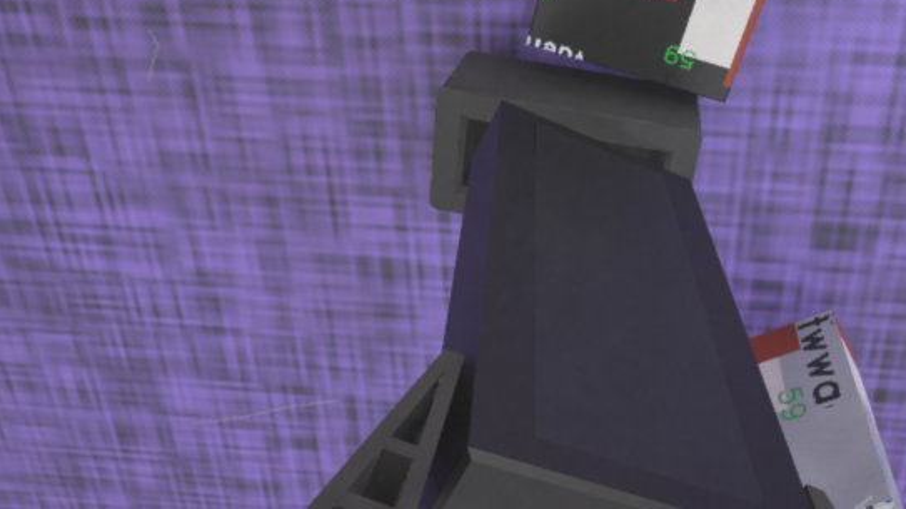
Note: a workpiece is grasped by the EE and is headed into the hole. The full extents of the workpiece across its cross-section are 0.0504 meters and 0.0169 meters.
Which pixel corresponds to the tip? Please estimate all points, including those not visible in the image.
(583,167)

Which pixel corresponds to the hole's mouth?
(561,171)

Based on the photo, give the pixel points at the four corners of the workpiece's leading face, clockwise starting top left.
(503,102), (684,179), (655,226), (477,155)

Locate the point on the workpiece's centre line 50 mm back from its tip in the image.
(598,302)

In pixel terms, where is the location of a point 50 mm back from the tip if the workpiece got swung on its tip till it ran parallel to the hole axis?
(556,297)

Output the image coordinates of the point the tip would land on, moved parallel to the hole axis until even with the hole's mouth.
(590,131)

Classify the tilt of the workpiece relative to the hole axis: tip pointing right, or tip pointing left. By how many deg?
left, 9°

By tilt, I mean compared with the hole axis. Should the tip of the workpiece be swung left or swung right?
It should be swung right.

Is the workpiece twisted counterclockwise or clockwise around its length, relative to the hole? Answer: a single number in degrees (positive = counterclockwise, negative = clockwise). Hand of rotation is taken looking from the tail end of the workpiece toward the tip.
-19

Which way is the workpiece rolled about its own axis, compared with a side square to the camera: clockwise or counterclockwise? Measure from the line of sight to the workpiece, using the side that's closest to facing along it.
clockwise

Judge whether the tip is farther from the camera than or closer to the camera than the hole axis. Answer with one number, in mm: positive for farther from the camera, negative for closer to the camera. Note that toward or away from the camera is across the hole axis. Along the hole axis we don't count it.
-14.1

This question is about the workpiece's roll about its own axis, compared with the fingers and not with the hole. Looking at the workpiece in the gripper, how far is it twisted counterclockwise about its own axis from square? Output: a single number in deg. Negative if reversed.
-4
